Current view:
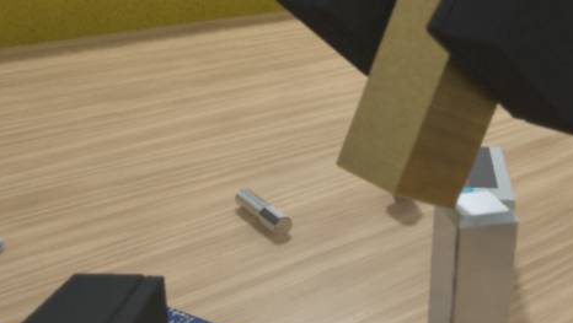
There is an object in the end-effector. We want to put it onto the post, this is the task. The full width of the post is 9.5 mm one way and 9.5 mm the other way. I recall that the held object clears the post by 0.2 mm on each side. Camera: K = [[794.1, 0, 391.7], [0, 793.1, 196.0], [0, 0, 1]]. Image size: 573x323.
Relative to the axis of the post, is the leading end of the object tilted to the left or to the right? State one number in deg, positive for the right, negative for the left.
-19
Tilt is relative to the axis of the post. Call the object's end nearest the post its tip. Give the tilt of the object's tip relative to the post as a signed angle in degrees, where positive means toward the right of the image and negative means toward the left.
-19°
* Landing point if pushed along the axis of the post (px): [394, 207]
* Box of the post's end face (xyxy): [440, 189, 513, 217]
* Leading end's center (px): [395, 182]
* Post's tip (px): [476, 202]
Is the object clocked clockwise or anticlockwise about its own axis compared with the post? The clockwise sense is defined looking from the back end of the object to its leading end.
Anticlockwise
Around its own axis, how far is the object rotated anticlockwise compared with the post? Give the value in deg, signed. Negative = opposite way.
8
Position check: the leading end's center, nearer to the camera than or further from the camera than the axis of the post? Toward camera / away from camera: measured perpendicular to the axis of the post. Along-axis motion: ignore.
Nearer
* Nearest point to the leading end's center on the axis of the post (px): [478, 178]
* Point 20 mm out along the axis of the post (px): [487, 64]
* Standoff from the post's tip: 0.0038 m
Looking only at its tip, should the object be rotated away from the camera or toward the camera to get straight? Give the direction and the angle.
Away from the camera, 14°
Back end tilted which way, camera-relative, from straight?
Away from the camera.
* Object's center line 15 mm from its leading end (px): [436, 79]
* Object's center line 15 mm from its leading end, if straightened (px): [398, 75]
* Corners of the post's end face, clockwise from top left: [440, 194], [490, 189], [513, 211], [461, 217]
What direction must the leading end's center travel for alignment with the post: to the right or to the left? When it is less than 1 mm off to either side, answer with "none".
Right
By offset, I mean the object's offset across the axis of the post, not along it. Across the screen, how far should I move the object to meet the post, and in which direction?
11.4 mm to the right
